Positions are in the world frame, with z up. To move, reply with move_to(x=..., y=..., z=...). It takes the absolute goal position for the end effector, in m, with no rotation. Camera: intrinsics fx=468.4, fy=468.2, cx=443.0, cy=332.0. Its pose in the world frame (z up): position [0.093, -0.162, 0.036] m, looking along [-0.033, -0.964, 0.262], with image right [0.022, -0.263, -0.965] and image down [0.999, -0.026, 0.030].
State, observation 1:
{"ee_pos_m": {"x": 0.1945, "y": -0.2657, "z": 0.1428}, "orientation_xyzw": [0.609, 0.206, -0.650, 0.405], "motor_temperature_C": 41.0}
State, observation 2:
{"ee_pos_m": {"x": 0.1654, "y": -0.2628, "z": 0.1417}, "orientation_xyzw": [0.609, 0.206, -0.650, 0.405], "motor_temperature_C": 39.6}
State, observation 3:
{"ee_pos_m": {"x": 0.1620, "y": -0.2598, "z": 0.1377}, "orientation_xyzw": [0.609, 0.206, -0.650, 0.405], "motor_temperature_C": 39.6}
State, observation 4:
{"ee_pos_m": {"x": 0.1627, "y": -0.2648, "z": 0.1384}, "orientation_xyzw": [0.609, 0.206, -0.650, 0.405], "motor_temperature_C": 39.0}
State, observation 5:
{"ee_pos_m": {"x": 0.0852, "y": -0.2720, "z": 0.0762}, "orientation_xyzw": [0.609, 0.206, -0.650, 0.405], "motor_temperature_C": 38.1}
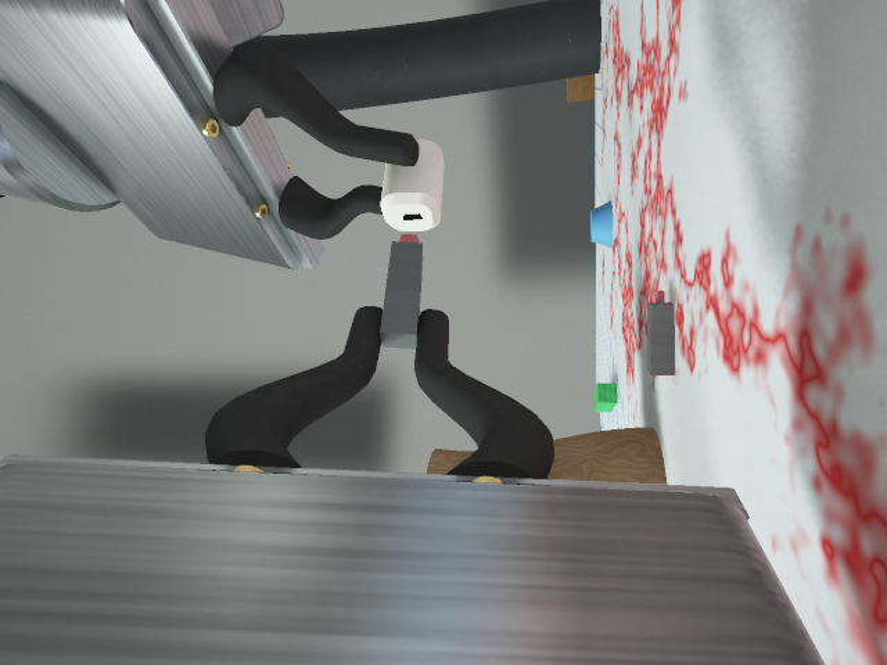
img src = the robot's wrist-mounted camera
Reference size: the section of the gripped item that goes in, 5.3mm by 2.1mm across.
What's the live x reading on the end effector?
0.0852 m
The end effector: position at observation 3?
{"x": 0.1620, "y": -0.2598, "z": 0.1377}
